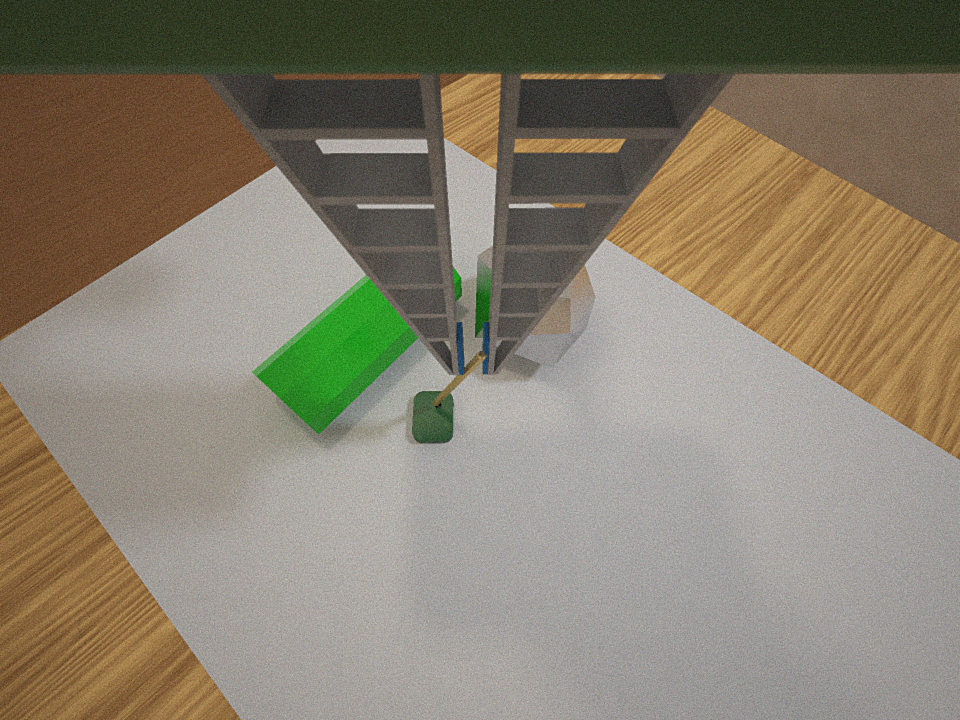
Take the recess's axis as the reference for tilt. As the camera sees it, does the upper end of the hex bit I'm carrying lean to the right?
Yes

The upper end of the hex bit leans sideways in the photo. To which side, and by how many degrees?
Right, 14.1°

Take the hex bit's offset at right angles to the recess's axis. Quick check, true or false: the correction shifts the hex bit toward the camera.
False

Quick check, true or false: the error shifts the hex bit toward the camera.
True

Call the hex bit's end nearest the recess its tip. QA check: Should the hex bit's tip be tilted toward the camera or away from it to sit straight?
The tip should be tilted 12.1° toward the camera.

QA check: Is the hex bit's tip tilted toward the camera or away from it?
The tip is tilted 12.1° away from the camera.

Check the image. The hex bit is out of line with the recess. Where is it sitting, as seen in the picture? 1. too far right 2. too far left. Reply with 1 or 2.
2

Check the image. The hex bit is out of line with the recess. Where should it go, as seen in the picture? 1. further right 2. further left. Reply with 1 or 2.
1

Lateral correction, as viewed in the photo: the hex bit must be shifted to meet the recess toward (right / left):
Right
